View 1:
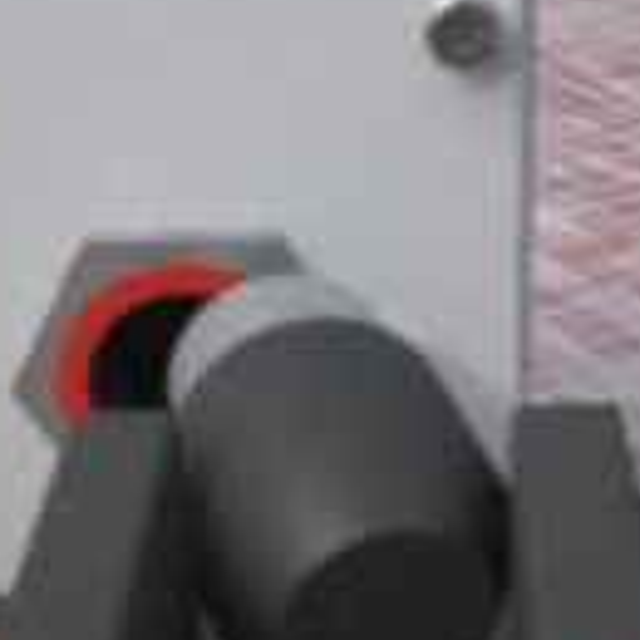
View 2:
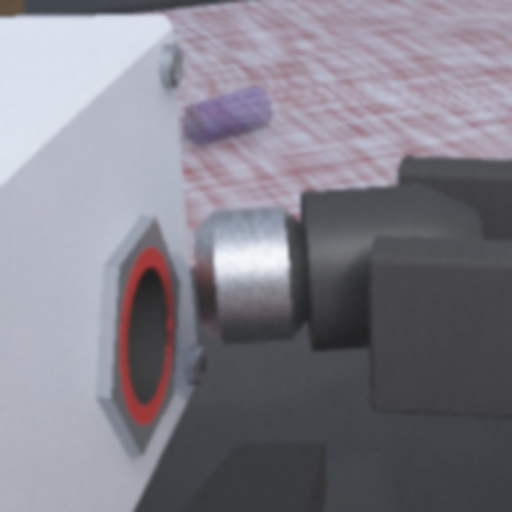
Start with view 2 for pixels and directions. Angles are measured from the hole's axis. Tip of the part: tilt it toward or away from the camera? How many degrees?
Away, 13°
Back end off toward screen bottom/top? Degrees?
Toward screen top, 7°
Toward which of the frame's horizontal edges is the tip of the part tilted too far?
Toward the bottom edge
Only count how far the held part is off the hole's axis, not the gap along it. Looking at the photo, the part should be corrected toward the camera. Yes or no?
Yes
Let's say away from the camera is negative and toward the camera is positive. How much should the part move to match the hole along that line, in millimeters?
+4.4 mm
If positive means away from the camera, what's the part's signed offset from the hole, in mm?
+4.4 mm
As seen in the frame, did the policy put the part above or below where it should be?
Above
